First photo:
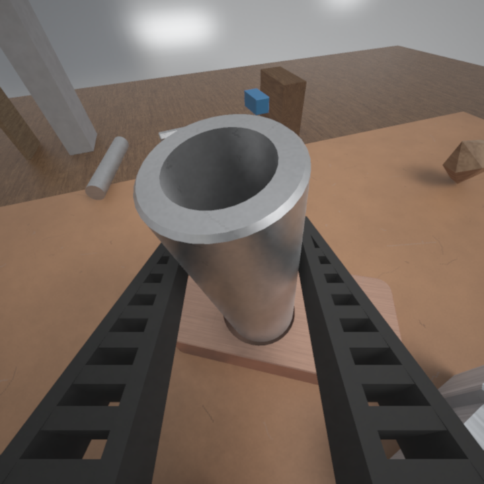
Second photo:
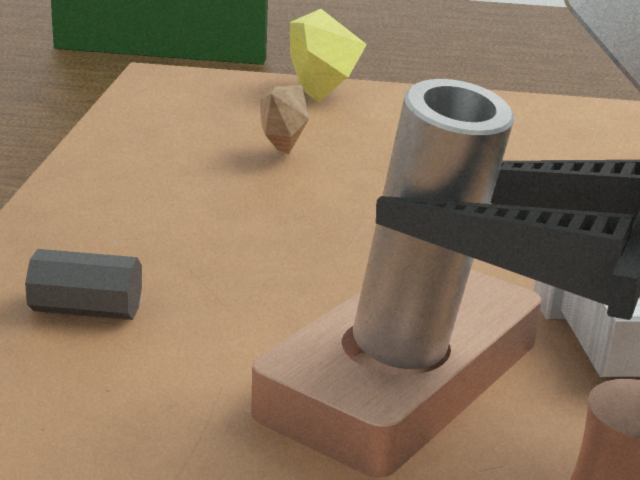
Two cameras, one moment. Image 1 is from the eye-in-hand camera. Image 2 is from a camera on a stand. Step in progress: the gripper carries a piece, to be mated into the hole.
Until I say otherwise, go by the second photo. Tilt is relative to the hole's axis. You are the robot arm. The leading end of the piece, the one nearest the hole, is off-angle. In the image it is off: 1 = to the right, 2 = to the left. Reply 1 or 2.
2
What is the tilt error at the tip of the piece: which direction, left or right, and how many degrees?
Left, 7°
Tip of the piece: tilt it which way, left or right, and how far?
7° to the right
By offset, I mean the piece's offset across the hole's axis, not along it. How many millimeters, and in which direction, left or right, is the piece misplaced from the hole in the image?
1 mm, right
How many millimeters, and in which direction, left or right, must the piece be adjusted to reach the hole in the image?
1 mm, left
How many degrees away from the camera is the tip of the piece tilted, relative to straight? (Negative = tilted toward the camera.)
8°
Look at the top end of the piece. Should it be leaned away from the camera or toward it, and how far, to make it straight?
Away from the camera, 8 degrees
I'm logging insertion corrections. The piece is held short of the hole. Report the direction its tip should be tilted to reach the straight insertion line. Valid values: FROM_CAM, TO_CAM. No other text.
TO_CAM
